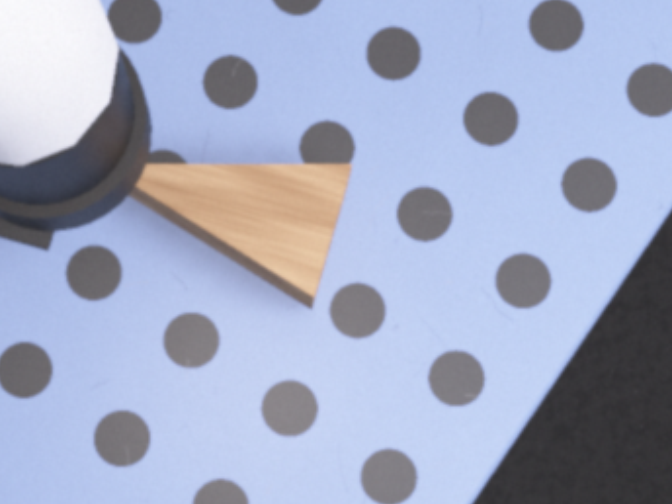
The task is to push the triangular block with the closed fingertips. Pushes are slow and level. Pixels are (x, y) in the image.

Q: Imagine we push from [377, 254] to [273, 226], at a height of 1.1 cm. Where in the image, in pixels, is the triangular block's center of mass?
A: [256, 217]

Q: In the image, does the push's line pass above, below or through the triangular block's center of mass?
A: Through it

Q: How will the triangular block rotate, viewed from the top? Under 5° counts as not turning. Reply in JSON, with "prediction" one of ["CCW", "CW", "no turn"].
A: {"prediction": "no turn"}
